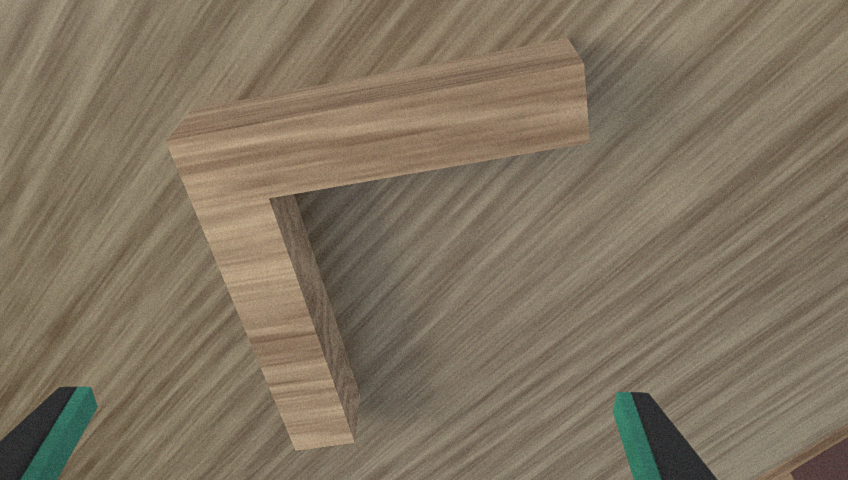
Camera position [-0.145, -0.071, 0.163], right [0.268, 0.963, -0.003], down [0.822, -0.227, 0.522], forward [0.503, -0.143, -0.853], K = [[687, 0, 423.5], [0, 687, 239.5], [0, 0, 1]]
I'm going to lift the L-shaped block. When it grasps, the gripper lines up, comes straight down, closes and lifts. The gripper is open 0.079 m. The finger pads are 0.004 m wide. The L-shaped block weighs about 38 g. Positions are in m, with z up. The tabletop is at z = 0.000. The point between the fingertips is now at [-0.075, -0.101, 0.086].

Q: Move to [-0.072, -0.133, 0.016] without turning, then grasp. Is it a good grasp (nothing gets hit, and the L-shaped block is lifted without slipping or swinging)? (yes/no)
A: yes

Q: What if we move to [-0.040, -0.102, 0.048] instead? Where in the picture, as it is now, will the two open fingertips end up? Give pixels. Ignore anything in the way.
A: [242, 385] and [593, 389]

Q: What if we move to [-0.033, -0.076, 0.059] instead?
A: [356, 421] and [729, 425]

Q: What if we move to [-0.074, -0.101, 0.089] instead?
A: [93, 418] and [619, 423]

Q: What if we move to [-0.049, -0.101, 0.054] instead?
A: [220, 374] and [594, 378]

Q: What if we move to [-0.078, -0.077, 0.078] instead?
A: [249, 318] and [755, 323]
